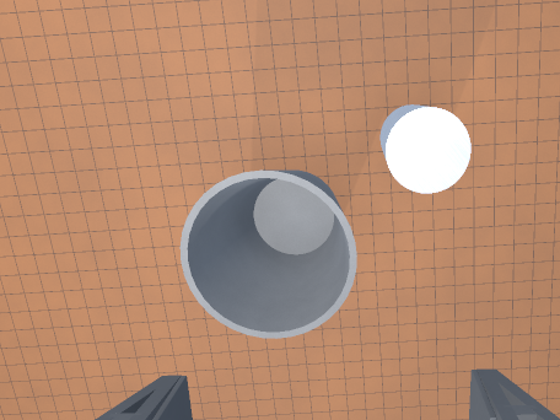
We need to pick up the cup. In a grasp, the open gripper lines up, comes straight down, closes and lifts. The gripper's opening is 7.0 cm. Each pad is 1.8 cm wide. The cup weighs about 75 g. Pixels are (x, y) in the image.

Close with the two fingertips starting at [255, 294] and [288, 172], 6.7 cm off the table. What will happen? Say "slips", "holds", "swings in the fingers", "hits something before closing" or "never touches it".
hits something before closing
